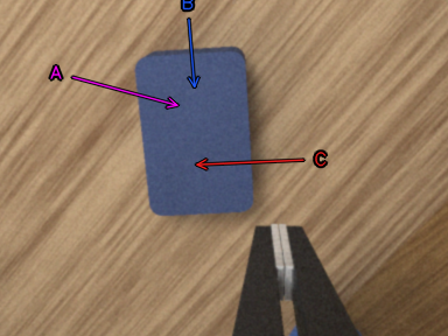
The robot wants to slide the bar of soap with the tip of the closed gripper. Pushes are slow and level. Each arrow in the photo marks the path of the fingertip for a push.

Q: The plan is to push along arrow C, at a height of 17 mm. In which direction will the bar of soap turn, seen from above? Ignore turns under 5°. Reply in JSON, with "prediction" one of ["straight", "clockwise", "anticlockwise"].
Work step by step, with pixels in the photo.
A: The push goes from (303, 160) to (197, 164).
In the photo, it goes mostly left.
The center of mass is at (198, 130).
The push's line passes below the center of mass.
Pushing left, below the center of mass, turns it clockwise.
Answer: {"prediction": "clockwise"}
